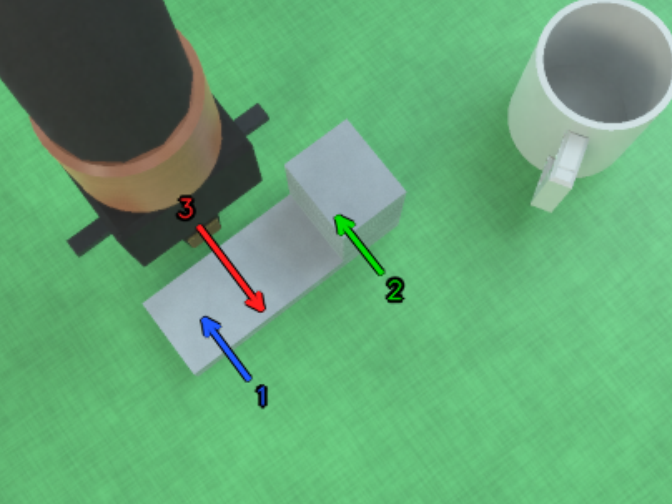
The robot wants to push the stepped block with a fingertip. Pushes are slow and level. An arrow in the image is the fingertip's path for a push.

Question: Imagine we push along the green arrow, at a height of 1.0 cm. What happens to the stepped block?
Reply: It slides, and turns counterclockwise by about 15° (seen from above).
